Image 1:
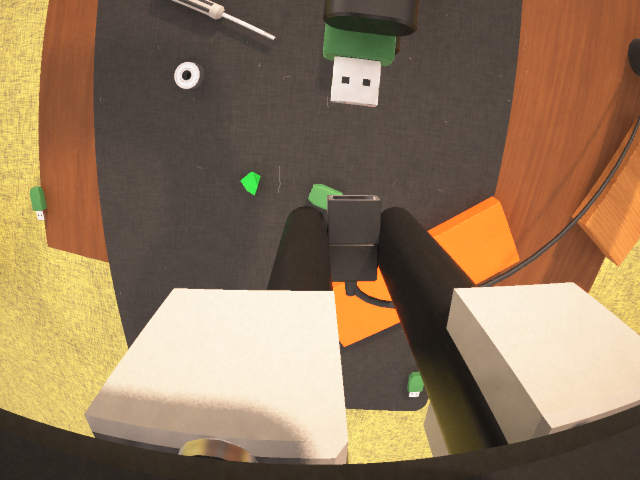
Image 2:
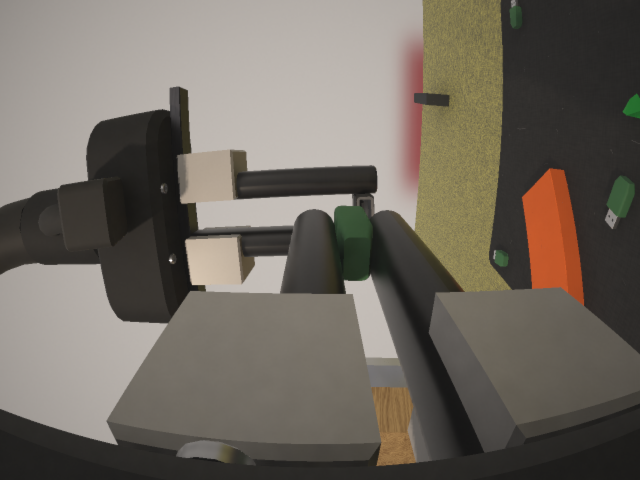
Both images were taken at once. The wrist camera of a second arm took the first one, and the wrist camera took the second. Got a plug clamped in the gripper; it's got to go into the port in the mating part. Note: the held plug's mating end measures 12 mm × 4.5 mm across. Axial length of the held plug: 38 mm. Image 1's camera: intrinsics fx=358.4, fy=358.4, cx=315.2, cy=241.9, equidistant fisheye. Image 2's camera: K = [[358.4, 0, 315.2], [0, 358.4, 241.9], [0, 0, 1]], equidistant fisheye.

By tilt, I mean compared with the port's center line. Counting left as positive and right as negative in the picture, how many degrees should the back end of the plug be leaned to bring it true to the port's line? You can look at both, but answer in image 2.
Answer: 2°
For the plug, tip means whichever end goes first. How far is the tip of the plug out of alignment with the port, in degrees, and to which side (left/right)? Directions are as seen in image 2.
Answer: 2 degrees, left
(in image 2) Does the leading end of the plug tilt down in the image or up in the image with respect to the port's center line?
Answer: up
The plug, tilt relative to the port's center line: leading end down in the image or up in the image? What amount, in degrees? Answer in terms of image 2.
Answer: 5° up
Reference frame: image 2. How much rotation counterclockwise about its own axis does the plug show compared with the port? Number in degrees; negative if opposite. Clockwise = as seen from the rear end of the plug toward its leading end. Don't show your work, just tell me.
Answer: -3
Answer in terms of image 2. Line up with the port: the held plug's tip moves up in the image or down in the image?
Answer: down
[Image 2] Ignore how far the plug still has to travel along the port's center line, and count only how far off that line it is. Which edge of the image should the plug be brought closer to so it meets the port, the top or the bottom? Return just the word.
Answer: bottom
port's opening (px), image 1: (353, 197)
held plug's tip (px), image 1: (353, 103)
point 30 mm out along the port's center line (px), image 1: (355, 96)
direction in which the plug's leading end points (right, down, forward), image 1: [-0.09, 0.95, 0.30]
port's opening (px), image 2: (365, 213)
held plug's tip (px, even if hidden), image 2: (345, 221)
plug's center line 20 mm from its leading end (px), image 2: (350, 238)
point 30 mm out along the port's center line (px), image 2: (374, 226)
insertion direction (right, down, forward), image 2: [0.03, -0.24, 0.97]
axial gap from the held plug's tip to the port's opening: 27.1 mm
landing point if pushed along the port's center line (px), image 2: (342, 210)
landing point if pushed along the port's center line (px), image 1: (351, 205)
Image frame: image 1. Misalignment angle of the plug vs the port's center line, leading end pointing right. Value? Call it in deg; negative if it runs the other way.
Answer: -5
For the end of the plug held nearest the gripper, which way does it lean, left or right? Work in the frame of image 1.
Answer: right
